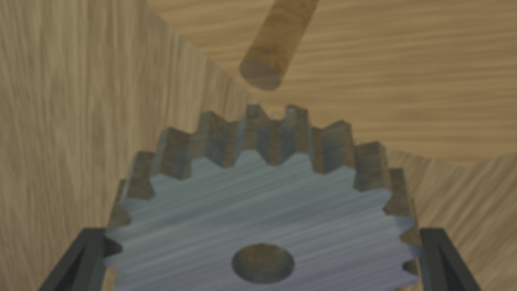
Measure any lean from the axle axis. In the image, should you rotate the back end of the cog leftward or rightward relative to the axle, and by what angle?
Leftward, 17°

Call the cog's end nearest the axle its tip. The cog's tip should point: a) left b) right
b

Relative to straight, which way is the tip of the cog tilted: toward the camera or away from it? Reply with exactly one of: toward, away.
away

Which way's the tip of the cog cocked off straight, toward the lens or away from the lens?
Away

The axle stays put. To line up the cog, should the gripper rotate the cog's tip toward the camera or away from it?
Rotate the tip 15° toward the camera.

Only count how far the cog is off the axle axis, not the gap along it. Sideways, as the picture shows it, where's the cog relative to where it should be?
Too far right

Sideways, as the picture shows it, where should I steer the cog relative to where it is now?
Further left
